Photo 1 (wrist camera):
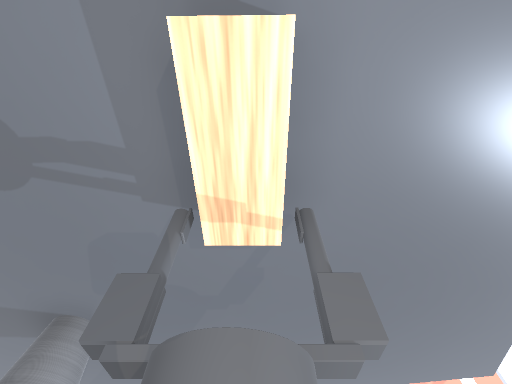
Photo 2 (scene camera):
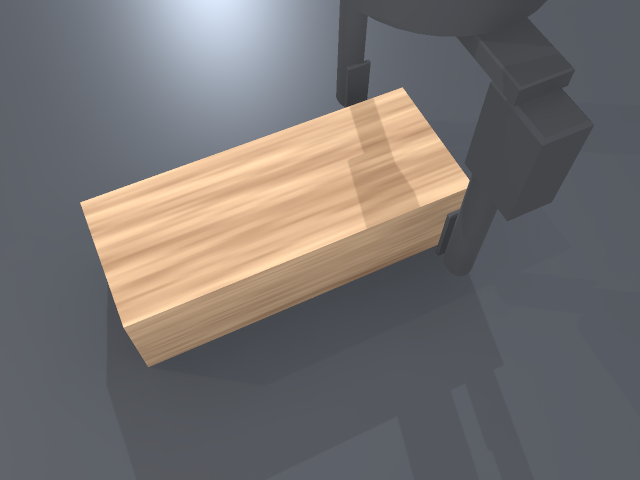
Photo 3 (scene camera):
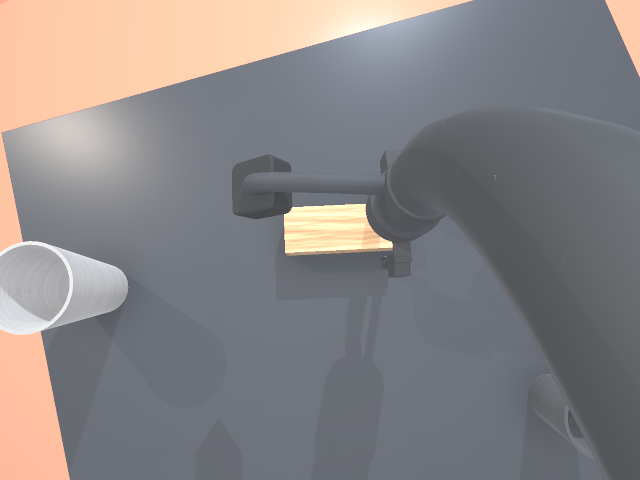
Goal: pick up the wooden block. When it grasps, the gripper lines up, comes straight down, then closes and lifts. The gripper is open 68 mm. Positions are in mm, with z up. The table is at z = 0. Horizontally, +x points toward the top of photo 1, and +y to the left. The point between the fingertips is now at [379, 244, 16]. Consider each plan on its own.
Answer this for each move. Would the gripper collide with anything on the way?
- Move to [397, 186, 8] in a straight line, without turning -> Yes.
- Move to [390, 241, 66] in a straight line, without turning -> No.
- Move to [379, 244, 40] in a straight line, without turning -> No.
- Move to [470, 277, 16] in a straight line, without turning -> Yes.
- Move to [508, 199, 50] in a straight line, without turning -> Yes.
